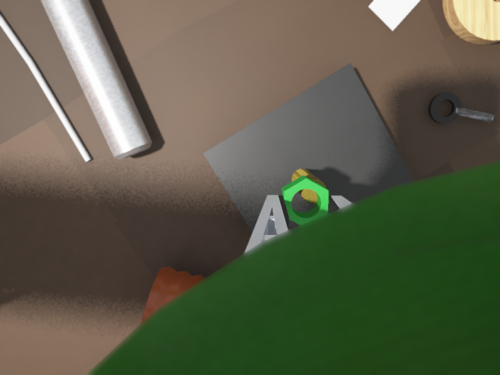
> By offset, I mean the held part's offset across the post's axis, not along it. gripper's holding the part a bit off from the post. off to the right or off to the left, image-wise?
to the left

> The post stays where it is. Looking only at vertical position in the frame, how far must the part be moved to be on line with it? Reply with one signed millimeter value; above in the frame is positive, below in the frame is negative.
+2.5 mm

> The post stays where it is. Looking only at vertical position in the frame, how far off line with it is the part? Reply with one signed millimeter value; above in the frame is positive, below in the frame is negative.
-2.5 mm

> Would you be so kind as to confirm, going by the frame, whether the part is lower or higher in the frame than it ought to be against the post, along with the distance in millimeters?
Lower, 2.5 mm
